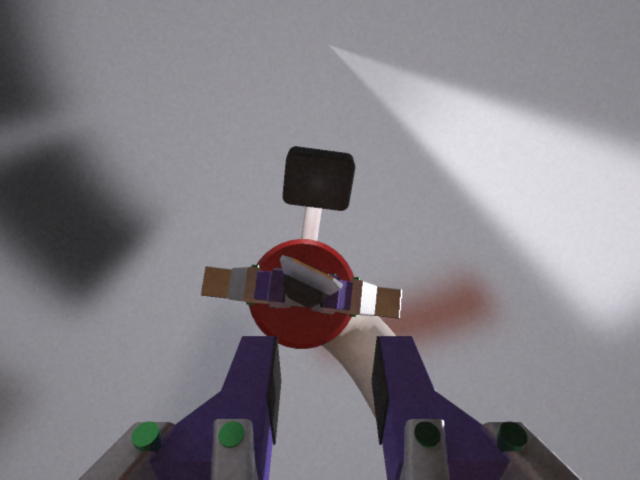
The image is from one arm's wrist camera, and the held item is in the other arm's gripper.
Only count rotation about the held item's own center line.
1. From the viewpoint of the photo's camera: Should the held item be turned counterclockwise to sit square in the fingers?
Yes

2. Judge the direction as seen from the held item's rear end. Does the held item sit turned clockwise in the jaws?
No
